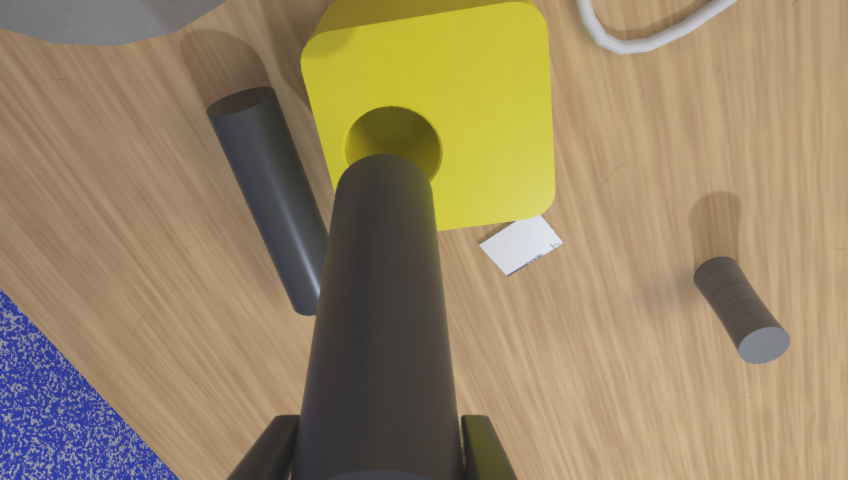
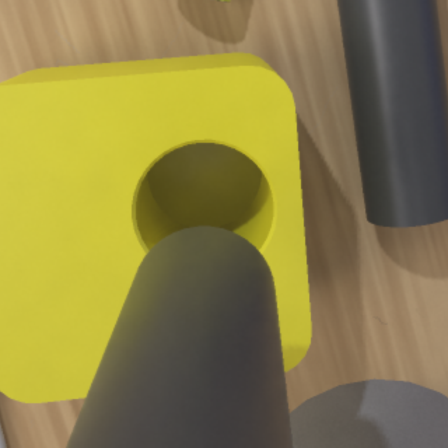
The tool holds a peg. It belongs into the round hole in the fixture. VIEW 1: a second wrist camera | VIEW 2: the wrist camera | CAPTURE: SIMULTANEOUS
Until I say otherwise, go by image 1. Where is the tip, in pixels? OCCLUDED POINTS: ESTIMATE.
x=384, y=198
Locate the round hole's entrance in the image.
x=392, y=152
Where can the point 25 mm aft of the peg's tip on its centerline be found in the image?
x=383, y=247
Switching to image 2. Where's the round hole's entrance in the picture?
x=205, y=211
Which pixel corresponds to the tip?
x=204, y=296
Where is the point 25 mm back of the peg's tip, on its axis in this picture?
x=197, y=347
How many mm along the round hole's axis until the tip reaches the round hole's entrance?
43 mm
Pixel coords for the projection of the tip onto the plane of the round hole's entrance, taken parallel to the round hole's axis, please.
x=204, y=235
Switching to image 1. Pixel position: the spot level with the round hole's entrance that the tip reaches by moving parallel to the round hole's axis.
x=391, y=137
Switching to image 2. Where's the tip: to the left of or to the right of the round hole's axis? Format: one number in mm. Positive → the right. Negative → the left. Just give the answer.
0
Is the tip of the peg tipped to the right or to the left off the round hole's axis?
right
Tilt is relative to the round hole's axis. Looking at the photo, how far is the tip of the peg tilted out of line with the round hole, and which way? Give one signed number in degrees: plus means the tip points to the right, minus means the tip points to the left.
3°
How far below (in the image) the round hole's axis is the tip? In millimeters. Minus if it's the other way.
6
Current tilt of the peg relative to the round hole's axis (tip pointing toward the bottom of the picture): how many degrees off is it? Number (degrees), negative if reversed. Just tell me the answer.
1
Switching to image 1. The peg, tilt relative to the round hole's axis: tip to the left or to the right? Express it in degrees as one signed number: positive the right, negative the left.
-3
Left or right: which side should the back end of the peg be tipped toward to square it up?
Left
